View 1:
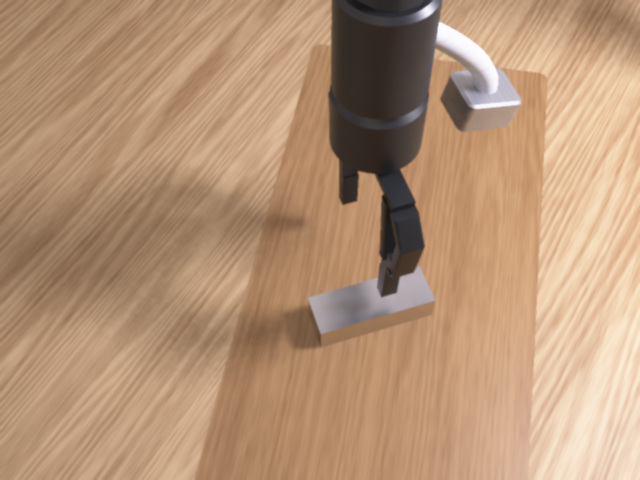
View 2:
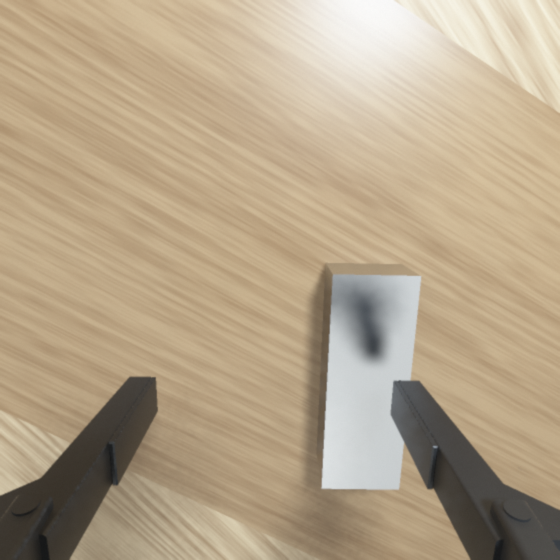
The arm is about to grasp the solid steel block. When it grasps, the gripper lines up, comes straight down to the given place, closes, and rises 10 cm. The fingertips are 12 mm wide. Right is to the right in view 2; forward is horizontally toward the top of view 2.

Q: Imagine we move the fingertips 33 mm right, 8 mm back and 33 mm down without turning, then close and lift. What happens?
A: It's held firmly, and lifts cleanly.

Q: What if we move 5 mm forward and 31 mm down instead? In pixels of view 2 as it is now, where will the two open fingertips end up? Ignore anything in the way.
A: [179, 344] and [371, 347]

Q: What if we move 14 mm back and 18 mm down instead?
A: [173, 403] and [375, 405]

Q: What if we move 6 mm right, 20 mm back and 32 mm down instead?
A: [197, 399] and [381, 402]
